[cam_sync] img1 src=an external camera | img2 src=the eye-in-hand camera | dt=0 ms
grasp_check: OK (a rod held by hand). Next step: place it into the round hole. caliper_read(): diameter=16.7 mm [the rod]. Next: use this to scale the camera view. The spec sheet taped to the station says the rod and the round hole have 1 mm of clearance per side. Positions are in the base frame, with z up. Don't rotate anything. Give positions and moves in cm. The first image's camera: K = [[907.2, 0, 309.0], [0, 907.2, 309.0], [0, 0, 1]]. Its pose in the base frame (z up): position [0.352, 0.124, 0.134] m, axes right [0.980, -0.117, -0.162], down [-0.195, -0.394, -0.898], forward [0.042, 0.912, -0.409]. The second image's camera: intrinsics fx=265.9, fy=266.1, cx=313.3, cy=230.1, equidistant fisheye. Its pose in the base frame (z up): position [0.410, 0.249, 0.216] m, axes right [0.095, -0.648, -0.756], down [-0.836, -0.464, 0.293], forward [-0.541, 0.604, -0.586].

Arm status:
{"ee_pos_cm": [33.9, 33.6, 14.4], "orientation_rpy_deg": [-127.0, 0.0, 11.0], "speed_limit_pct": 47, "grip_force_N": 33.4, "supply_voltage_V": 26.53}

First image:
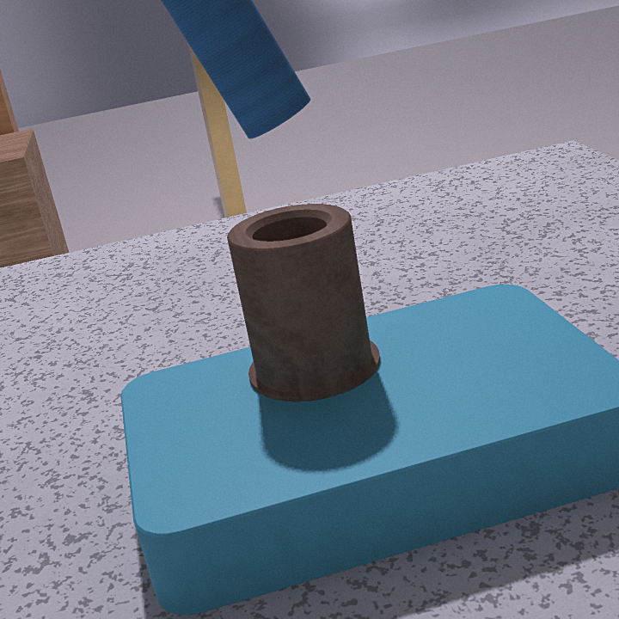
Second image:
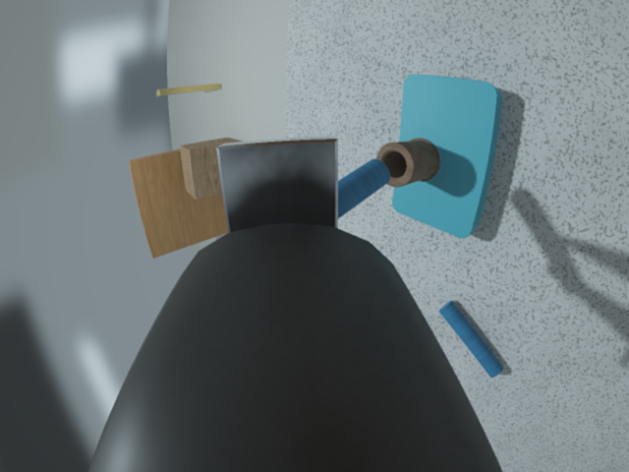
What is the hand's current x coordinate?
33.9 cm

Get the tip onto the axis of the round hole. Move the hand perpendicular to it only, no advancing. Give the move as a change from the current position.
[-0.2, 0.7, 0.0]

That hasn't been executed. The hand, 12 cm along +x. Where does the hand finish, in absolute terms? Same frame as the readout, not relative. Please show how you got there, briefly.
Now at [33.9, 33.6, 14.4]
Move by [12.0, 0.0, 0.0]
x: 33.9 + 12.0 = 45.9
y: 33.6 + 0.0 = 33.6
z: 14.4 + 0.0 = 14.4
Answer: [45.9, 33.6, 14.4]
